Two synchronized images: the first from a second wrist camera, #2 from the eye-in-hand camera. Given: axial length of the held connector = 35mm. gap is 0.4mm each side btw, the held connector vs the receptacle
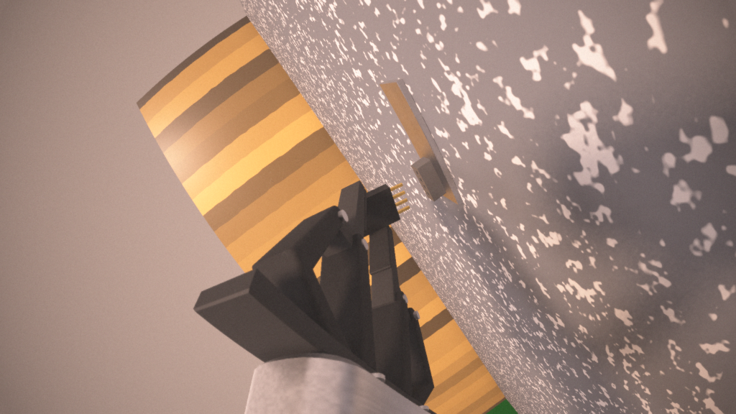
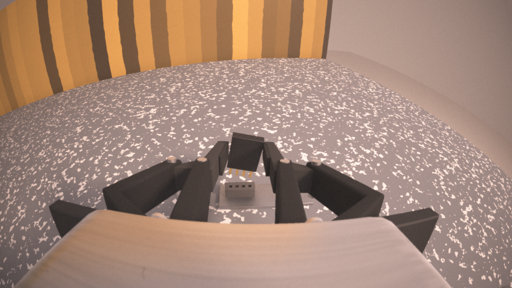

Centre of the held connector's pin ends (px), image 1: (405, 195)
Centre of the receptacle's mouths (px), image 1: (422, 183)
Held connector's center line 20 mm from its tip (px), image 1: (374, 211)
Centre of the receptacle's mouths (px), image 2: (240, 185)
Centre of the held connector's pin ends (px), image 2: (239, 175)
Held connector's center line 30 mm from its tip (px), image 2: (247, 142)
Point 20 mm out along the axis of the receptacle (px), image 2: (239, 167)
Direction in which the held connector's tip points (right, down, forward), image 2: [-0.21, 0.81, 0.55]
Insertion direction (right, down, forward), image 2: [-0.03, 0.82, 0.58]
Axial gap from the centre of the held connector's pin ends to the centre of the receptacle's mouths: 12 mm
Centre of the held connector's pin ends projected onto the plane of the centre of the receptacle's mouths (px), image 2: (240, 186)
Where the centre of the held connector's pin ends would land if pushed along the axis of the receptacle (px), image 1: (422, 183)
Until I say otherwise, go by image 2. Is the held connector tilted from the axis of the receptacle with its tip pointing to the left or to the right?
Left
